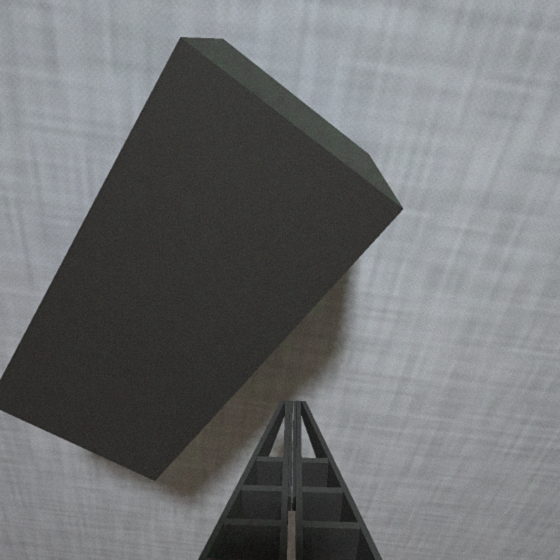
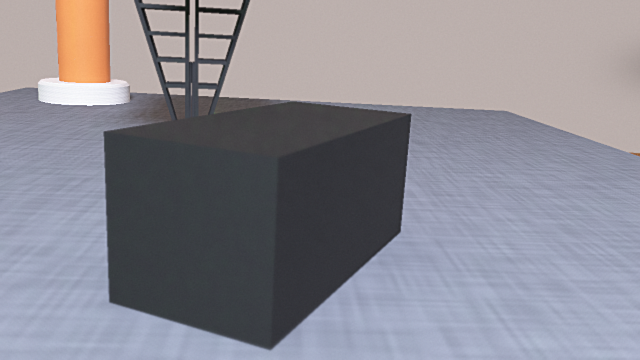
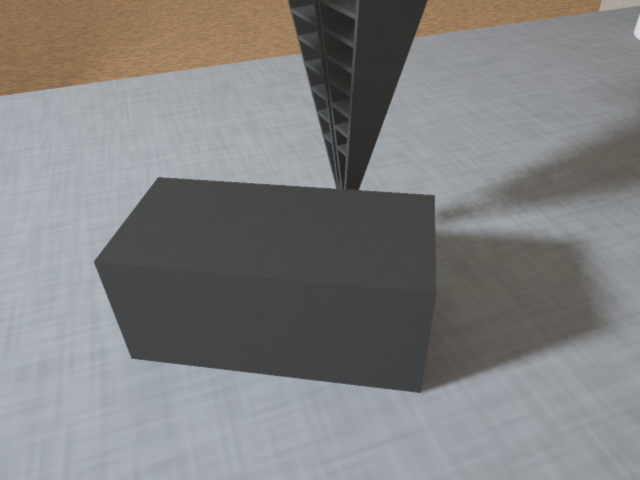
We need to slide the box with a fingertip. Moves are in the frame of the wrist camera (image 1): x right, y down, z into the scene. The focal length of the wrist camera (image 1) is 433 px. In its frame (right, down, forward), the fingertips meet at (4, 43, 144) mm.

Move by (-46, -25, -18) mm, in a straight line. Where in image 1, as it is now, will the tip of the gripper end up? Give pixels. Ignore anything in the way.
(137, 339)

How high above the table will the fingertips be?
37 mm

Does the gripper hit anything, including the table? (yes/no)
yes

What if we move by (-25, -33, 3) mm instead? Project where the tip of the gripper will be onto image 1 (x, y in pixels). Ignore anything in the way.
(218, 307)

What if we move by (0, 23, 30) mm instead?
(290, 442)

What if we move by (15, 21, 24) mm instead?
(330, 444)
